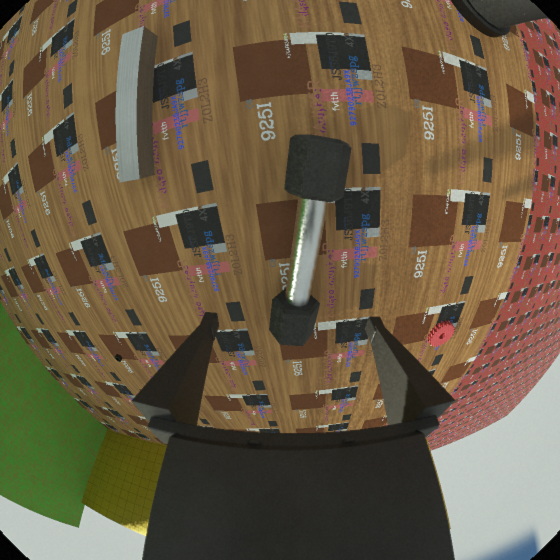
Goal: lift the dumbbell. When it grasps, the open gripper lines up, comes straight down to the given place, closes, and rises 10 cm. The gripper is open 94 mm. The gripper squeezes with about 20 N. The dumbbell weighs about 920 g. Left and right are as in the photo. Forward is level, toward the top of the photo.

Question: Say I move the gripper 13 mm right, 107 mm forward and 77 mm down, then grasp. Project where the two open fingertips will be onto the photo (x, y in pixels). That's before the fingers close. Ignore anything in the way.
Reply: [247, 137] and [369, 146]

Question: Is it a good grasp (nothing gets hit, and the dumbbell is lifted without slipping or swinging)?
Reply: No

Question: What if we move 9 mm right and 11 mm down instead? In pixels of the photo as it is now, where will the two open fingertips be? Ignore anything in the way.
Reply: [235, 308] and [374, 311]

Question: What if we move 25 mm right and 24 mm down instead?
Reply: [261, 298] and [388, 300]

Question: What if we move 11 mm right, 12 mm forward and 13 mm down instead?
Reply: [237, 291] and [380, 295]

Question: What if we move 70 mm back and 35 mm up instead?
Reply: [226, 420] and [353, 421]
